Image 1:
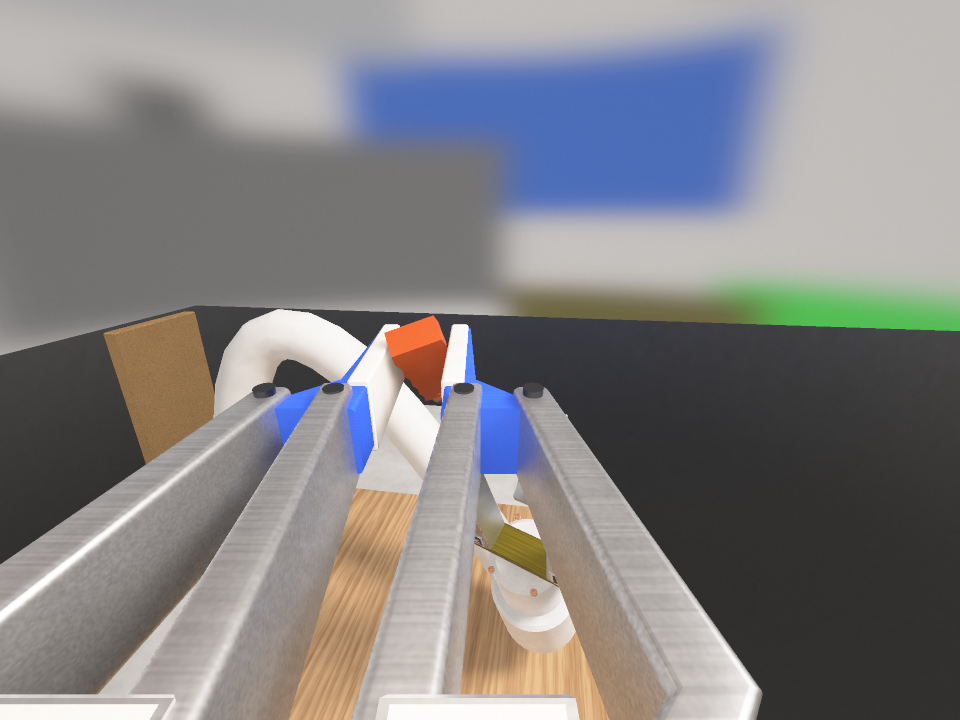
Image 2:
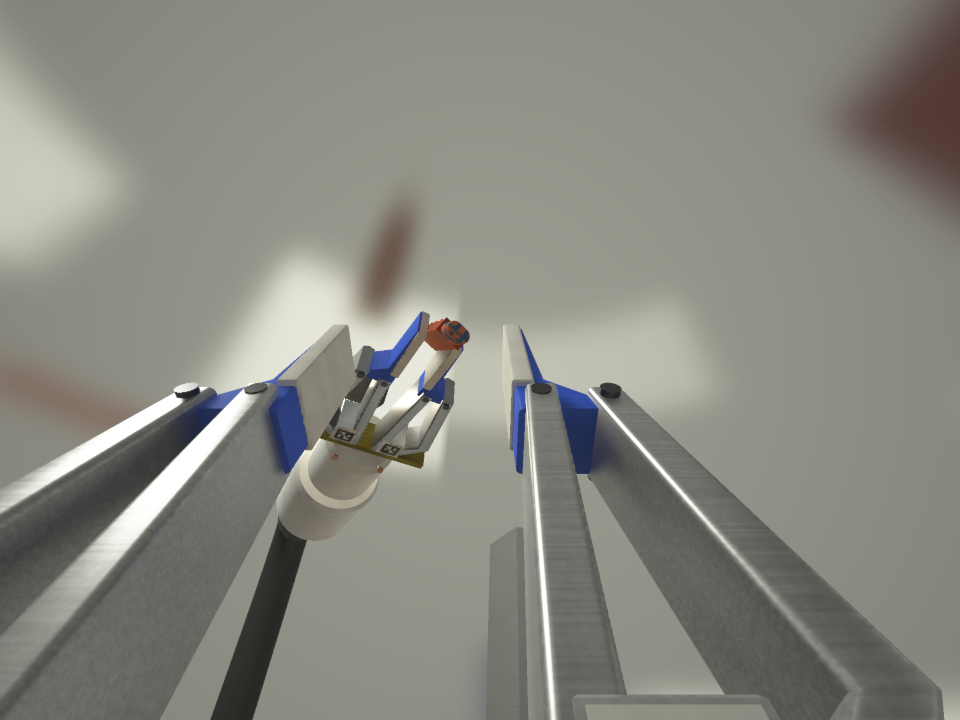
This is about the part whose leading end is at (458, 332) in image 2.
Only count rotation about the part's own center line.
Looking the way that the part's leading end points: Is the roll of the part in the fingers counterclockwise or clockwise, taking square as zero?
Counterclockwise

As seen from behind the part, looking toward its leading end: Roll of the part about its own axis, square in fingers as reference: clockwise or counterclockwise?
Counterclockwise

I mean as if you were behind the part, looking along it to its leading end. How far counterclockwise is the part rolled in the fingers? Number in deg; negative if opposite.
20

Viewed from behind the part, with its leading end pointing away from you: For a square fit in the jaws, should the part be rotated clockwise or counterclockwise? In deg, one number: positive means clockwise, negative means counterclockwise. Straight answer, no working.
20
